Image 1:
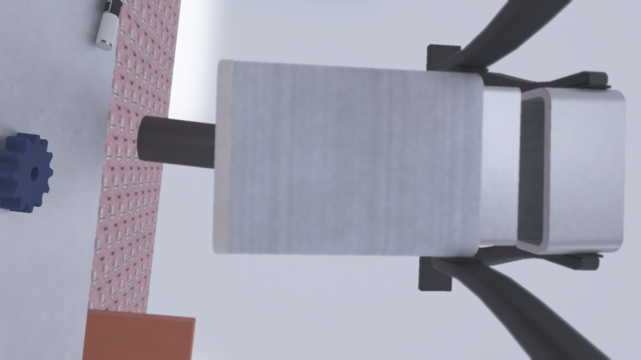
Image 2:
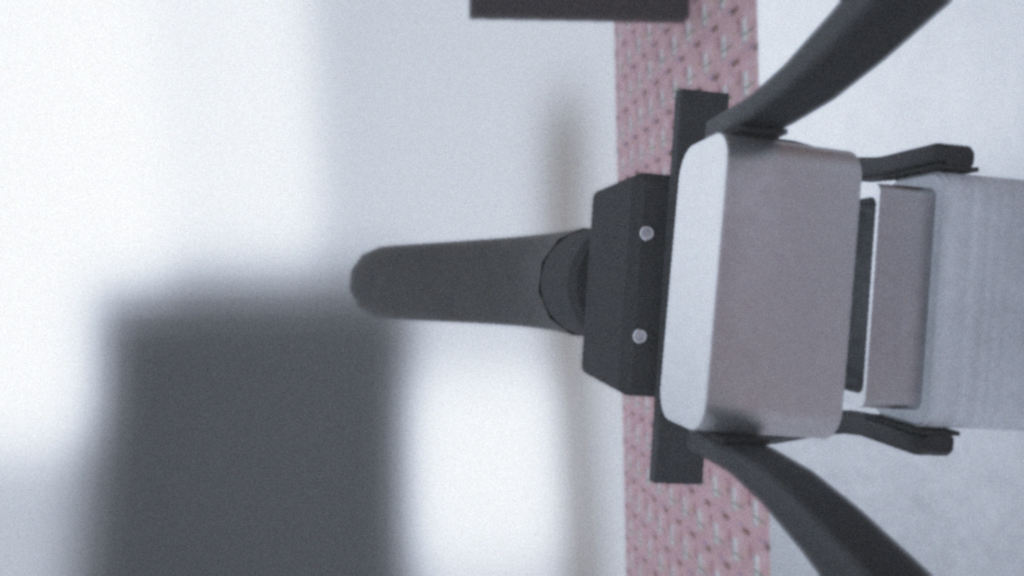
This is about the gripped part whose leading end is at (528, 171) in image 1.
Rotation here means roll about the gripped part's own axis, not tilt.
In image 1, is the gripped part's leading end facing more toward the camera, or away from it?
Toward
